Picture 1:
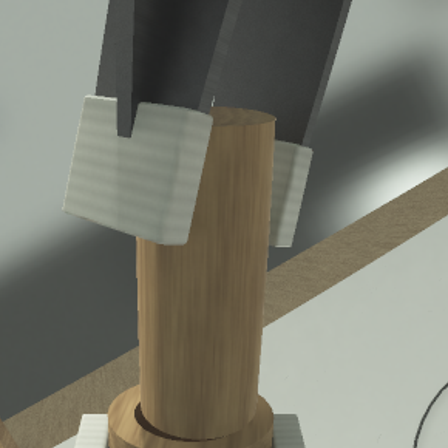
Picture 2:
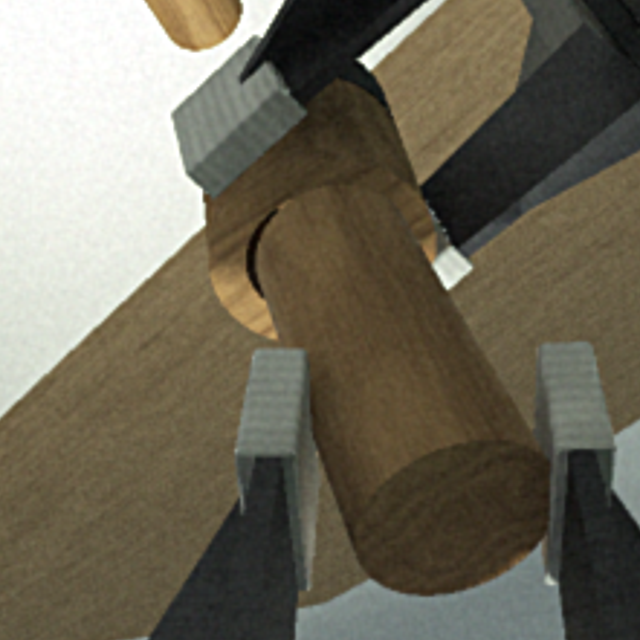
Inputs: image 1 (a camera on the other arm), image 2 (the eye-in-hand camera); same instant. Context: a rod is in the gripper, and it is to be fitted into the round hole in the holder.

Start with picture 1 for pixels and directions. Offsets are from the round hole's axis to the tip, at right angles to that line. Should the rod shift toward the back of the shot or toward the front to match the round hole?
Toward the back
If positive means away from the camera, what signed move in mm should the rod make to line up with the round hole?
+3.4 mm
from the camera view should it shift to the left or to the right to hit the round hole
to the left
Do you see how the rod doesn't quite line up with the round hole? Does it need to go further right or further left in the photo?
It needs to go further left.
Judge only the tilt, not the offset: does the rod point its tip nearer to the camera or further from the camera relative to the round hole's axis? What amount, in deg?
Further, 7°
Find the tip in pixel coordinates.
(198, 403)
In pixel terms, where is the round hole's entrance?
(190, 412)
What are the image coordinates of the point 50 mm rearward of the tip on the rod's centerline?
(203, 209)
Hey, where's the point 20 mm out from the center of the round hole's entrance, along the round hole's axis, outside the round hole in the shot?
(191, 340)
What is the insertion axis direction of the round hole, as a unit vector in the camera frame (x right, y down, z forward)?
[-0.01, 0.96, 0.29]
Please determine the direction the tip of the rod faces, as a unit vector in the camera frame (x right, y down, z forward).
[-0.01, 0.92, 0.40]
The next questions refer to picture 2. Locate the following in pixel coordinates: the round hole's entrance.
(323, 257)
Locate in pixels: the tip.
(334, 254)
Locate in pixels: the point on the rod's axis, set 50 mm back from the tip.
(414, 428)
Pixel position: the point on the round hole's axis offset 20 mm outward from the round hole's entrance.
(339, 325)
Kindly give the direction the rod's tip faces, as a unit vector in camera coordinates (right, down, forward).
[-0.31, -0.36, 0.88]
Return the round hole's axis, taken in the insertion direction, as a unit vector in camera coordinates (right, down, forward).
[-0.22, -0.44, 0.87]
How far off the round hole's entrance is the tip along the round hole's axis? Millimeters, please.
4.4 mm
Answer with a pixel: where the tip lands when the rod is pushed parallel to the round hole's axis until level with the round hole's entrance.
(330, 241)
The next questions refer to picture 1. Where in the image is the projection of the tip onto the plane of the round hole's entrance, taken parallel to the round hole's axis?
(198, 418)
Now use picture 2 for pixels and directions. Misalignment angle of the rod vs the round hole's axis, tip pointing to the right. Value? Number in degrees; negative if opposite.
-6
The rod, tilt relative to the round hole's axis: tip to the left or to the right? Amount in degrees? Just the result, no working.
Left, 6°
